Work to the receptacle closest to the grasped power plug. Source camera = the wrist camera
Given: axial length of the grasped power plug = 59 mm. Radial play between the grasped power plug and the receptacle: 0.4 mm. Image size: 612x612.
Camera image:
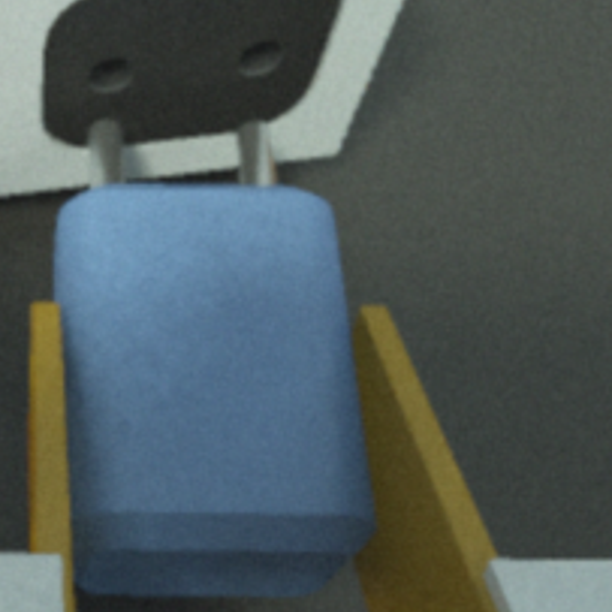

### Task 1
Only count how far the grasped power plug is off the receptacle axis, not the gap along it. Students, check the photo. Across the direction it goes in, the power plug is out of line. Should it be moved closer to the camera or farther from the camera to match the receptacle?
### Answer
Closer

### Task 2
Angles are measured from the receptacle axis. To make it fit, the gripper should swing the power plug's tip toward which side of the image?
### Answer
Left

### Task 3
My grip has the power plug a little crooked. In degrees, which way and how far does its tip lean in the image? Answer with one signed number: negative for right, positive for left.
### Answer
-9°

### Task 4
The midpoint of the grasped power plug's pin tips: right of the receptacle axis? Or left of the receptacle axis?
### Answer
left

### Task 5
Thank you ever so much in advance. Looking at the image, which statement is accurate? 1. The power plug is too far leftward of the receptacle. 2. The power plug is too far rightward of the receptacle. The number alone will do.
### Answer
1

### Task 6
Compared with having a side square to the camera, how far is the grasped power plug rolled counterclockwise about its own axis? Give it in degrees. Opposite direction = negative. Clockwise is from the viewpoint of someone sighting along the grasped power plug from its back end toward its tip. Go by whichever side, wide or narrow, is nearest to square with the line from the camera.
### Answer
-11

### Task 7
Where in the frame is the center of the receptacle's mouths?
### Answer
(186, 67)

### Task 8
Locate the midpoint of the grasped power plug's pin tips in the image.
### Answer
(179, 129)

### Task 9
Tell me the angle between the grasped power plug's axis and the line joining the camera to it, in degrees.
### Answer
51

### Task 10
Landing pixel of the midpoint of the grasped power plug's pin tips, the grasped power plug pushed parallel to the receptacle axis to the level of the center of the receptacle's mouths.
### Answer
(172, 105)
